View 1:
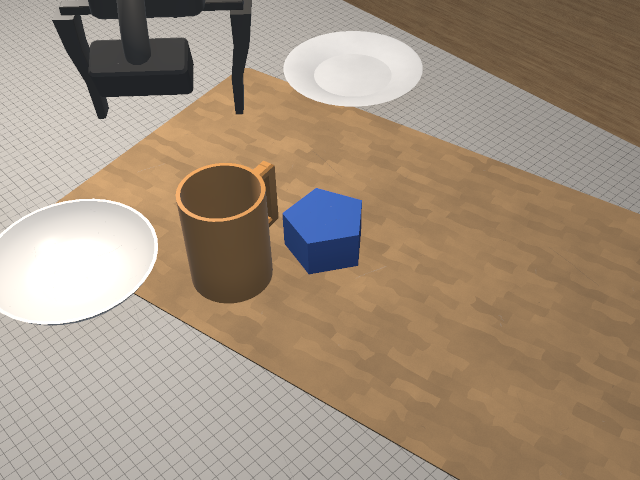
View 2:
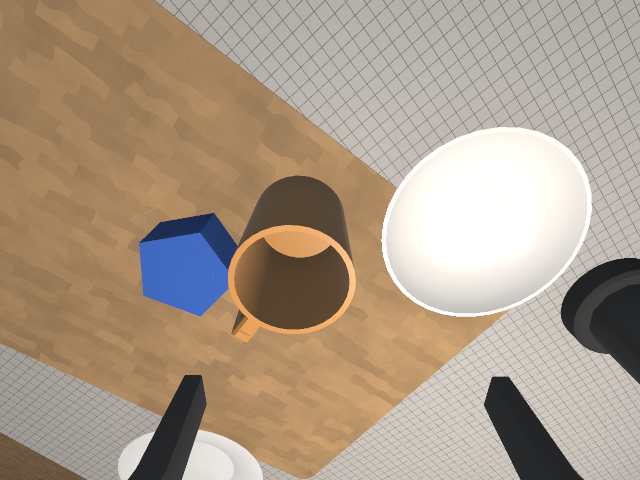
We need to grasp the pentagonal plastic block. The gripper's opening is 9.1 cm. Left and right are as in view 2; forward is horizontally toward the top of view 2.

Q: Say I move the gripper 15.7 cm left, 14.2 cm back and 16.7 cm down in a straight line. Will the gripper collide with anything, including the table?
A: No
